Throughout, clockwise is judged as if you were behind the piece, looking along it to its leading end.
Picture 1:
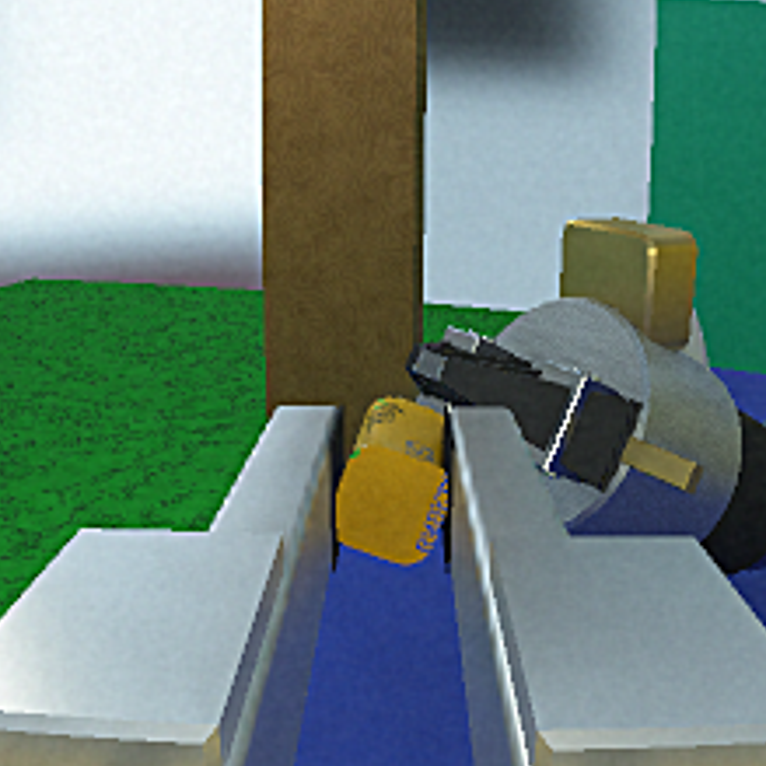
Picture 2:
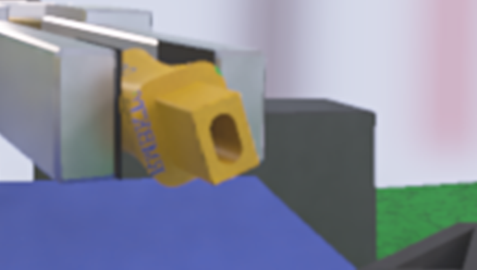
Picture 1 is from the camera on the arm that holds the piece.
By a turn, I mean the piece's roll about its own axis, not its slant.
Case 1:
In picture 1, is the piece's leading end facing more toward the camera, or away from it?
Away
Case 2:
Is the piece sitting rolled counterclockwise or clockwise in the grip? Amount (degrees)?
Clockwise, 19°
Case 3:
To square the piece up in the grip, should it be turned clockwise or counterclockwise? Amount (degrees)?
Counterclockwise, 19°
